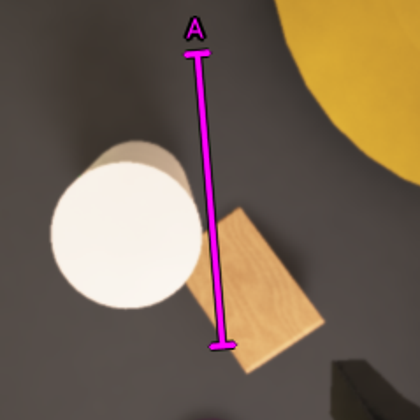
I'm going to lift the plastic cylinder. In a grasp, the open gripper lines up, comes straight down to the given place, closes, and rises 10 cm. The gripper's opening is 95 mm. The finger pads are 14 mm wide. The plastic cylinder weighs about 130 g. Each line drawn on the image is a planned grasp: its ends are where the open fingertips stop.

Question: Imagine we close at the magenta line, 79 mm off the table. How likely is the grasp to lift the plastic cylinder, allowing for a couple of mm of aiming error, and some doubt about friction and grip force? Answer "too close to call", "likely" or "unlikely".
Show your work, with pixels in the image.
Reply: Open fingertips: [197, 53] and [222, 345]
Way in: clear.
The fingers overlap it by 5 mm from their tips.
They meet a corner or a slope.
That's too steep for friction to hold.
Answer: unlikely
